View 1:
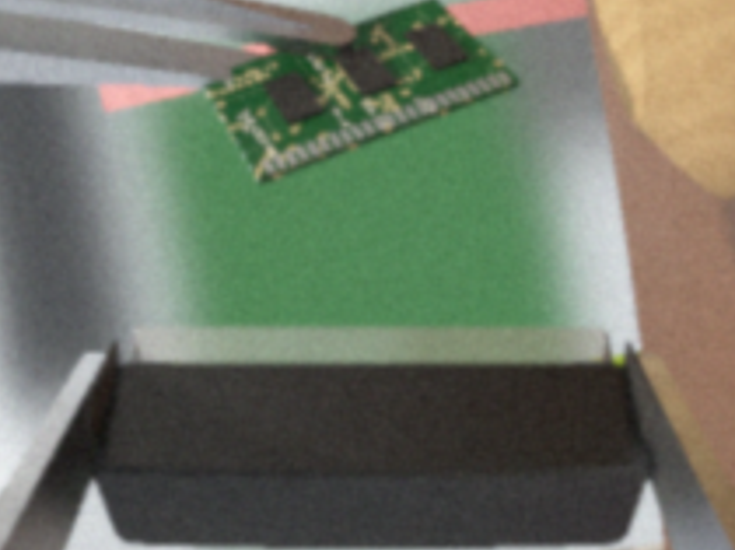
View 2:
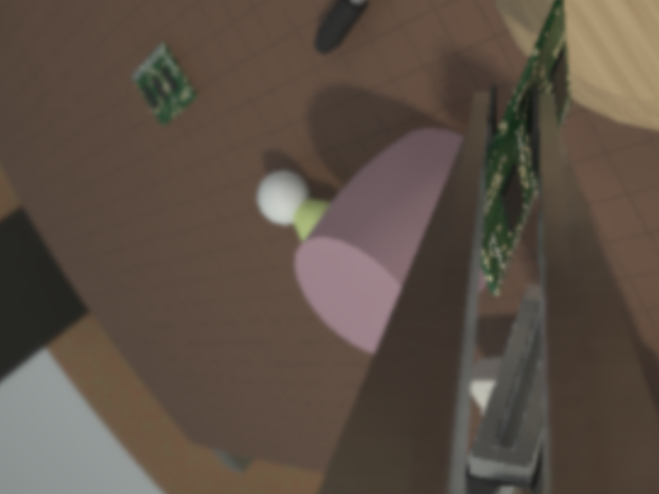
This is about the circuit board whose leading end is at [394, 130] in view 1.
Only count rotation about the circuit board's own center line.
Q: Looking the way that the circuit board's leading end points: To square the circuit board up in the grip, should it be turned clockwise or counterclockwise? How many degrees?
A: counterclockwise, 18°
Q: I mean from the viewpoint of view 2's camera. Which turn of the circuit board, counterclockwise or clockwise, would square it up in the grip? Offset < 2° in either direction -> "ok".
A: counterclockwise
